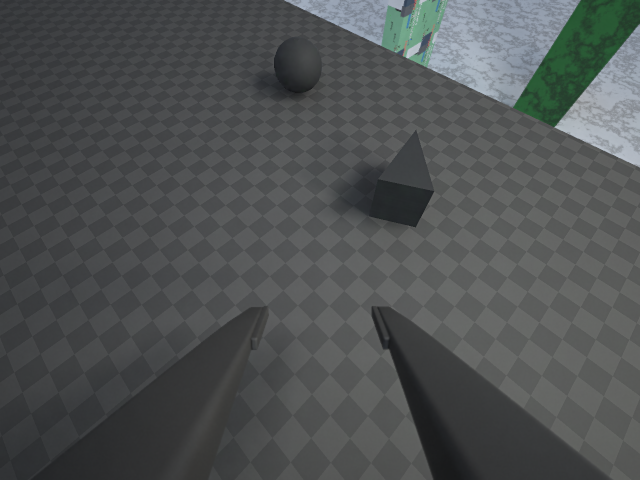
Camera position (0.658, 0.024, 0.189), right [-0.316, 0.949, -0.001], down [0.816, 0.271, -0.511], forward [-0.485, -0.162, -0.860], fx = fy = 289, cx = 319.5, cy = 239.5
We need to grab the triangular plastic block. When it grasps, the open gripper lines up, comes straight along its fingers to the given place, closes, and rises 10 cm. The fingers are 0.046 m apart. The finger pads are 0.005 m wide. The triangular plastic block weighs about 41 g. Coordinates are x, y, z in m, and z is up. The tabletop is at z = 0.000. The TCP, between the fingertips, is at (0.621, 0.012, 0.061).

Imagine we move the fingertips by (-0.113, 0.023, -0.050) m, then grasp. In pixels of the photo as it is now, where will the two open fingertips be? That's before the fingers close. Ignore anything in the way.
(364, 203) and (423, 202)

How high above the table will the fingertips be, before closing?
0.011 m

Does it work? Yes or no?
Yes
